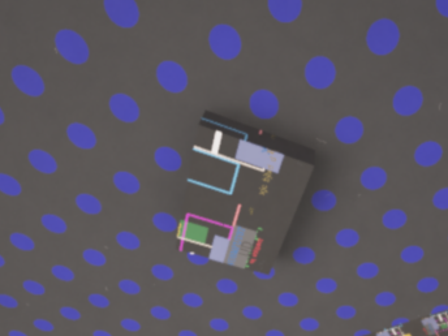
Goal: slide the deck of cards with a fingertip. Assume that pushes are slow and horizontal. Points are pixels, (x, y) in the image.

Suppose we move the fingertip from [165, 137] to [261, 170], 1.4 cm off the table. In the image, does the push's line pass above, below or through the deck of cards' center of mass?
Above it

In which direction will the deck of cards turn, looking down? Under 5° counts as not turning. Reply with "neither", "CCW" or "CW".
CW
